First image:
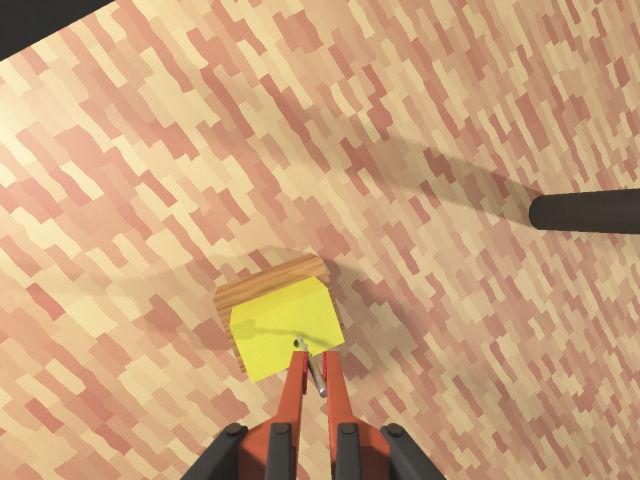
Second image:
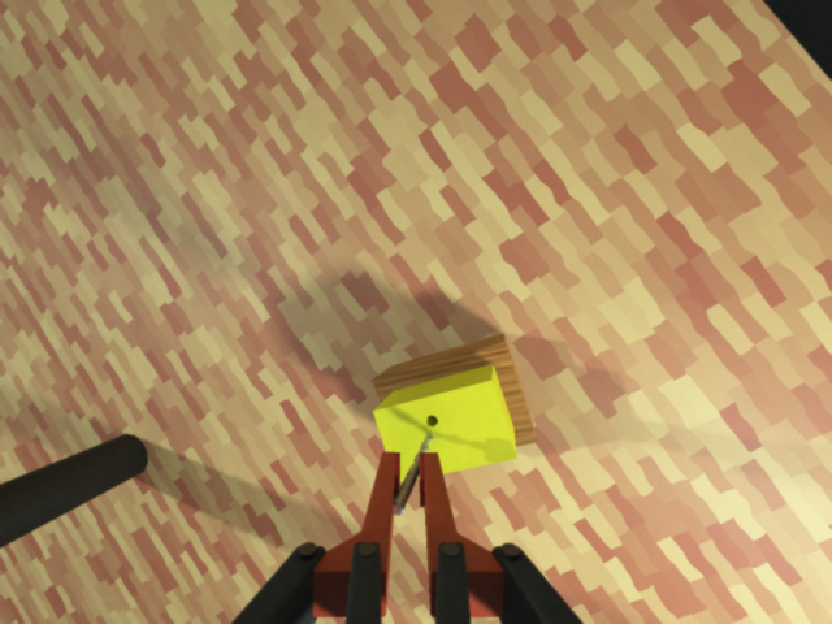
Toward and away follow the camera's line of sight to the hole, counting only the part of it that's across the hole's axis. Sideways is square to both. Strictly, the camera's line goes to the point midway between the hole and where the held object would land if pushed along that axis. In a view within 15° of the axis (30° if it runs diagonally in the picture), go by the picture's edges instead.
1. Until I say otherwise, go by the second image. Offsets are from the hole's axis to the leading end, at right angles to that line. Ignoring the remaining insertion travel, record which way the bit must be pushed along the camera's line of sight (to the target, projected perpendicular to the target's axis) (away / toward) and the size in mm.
Toward, 6.0 mm
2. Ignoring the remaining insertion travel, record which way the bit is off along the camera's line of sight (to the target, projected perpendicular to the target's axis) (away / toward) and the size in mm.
Away, 6.0 mm
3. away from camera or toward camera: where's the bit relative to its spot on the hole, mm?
away from camera, 6.0 mm
